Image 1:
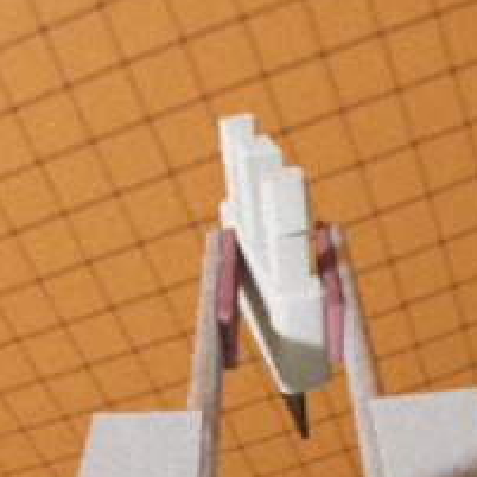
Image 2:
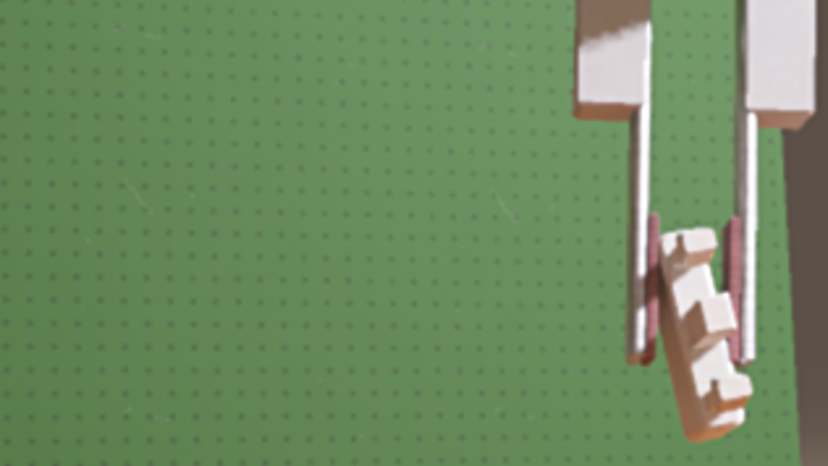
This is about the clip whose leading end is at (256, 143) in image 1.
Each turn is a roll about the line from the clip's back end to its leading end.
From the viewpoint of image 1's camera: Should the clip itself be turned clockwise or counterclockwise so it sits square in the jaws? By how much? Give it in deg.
clockwise, 14.2°

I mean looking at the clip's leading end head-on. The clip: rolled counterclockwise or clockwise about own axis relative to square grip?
counterclockwise

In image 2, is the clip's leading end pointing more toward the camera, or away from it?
toward
